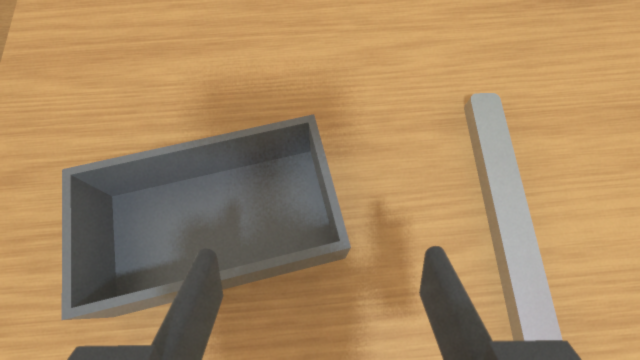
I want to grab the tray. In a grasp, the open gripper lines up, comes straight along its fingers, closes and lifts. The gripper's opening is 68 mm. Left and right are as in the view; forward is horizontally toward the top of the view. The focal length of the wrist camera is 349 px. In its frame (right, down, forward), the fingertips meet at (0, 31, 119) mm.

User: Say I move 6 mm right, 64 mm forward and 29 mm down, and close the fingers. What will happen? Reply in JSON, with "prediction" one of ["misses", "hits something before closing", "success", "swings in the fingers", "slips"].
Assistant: {"prediction": "misses"}

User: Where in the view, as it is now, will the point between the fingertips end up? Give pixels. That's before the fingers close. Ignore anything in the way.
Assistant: (334, 139)
